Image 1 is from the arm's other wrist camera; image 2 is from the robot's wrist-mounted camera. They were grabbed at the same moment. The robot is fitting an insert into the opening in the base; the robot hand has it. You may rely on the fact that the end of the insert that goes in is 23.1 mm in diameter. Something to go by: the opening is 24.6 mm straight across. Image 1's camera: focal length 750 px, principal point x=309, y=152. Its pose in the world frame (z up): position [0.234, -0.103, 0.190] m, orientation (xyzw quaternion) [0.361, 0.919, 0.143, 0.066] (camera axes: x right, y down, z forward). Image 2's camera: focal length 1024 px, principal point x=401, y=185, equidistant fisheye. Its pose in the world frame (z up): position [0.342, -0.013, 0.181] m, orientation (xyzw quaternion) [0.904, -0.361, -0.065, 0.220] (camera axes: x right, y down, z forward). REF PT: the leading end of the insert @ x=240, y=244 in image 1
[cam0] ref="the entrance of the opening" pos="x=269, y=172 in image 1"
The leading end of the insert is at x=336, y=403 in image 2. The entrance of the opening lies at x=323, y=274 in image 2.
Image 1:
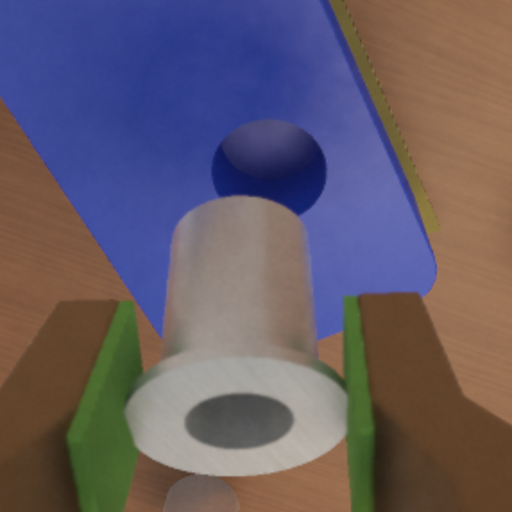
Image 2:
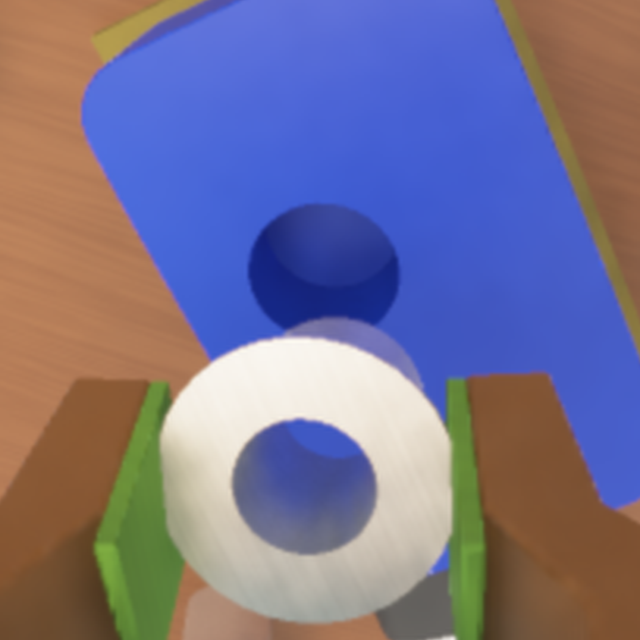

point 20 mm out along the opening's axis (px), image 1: x=267, y=219
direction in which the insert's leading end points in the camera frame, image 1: [-0.06, -0.66, 0.75]
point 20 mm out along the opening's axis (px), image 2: x=312, y=333
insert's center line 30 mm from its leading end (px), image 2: x=307, y=480
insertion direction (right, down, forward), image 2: [0.01, -0.34, 0.94]
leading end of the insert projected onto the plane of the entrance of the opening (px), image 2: x=350, y=292
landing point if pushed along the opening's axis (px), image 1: x=249, y=159
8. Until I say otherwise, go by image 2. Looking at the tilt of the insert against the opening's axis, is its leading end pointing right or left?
right
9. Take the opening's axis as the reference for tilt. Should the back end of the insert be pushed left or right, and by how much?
Right, 4.5°
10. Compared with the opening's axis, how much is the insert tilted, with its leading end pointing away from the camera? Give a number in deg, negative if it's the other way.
16.1
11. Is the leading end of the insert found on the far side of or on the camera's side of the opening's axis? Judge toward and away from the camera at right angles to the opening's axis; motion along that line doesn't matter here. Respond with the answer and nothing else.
far side
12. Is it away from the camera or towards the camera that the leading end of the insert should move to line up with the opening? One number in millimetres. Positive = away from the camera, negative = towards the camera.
-2.4
